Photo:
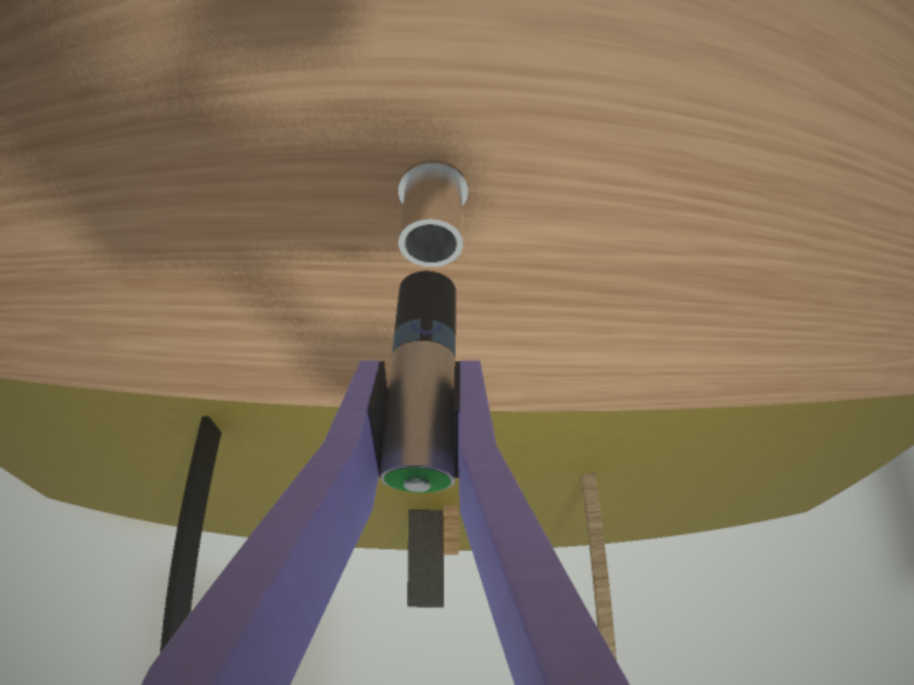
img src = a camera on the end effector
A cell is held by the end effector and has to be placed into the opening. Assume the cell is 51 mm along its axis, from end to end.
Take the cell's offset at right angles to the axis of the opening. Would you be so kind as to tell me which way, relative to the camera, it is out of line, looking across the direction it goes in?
Toward the camera
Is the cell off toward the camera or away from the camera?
toward the camera
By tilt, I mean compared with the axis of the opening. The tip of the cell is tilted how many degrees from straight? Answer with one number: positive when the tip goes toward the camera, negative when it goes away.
-2°
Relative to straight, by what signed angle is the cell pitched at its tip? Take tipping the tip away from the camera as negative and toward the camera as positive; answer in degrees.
-2°
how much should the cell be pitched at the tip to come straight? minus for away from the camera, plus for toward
+2°
